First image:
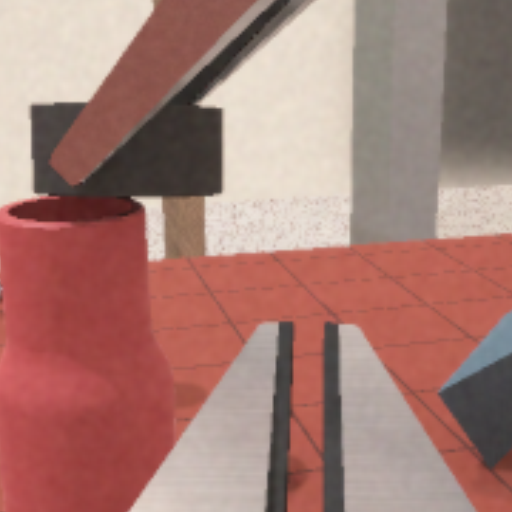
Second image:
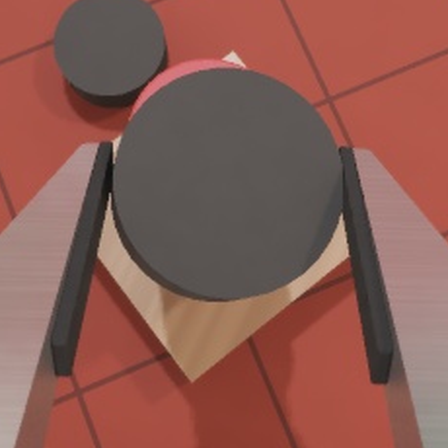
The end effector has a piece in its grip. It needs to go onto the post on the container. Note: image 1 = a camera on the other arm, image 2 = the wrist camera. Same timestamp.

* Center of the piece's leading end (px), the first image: (129, 193)
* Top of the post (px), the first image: (70, 208)
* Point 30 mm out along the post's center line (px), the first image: (54, 4)
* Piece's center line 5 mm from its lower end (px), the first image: (129, 160)
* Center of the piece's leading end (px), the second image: (215, 195)
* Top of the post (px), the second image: (207, 134)
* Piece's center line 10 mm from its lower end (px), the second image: (227, 183)
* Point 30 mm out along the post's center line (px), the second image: (202, 71)
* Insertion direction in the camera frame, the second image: [0.01, 0.22, 0.98]
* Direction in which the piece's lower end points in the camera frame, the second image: [-0.14, 0.22, 0.96]
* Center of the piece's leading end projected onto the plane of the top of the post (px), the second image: (215, 198)
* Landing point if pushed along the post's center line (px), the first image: (130, 207)
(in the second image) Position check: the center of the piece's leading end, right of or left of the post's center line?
Right
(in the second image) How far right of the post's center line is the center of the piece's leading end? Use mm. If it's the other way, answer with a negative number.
+1
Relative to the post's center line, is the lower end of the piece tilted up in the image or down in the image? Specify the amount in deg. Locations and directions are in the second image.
0°
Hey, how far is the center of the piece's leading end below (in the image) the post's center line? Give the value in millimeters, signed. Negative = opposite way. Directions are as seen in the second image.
+9
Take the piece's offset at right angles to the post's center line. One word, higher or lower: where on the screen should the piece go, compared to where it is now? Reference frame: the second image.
higher
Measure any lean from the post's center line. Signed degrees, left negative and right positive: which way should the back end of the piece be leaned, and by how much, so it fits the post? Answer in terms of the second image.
-9°
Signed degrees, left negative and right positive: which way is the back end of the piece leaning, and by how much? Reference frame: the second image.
+9°
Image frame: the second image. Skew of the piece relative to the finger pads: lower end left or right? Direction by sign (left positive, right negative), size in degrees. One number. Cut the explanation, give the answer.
+9
